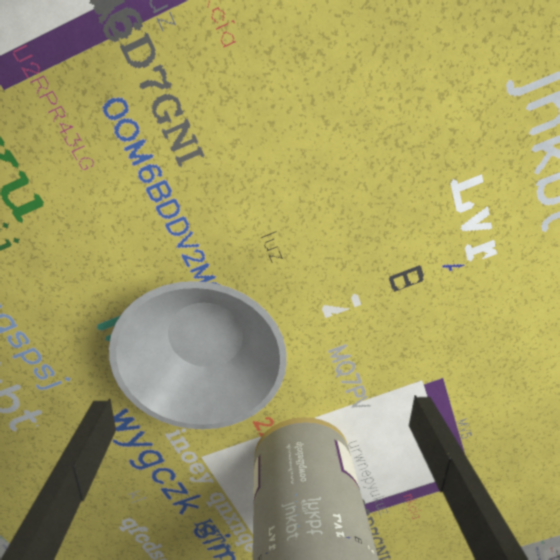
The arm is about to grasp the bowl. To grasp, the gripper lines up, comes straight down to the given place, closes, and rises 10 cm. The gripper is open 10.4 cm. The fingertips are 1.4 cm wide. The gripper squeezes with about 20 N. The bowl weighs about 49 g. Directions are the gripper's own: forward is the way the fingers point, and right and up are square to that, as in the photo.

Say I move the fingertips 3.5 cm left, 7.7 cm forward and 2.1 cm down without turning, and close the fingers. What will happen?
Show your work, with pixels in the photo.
Open fingertips: [103, 344] and [294, 343]
Their height above the table: 1.8 cm
Way in: clear.
The fingers overlap it by 1.2 cm from their tips.
Width at the pads: 9.0 cm
Once gripped, the pads press on it head-on.
Weight: about 49 g
Center of mass: [203, 344], 0.5 cm horizontally from the middle of where it's gripped
The pads can hold that.
Answer: It's held firmly, and lifts cleanly.

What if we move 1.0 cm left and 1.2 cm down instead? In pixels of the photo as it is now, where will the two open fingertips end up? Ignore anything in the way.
[88, 441] and [378, 436]

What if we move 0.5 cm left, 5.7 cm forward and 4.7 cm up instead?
[132, 235] and [370, 237]

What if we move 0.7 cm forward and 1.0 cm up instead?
[116, 379] and [408, 376]

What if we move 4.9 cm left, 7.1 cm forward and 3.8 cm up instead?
[46, 243] and [270, 245]
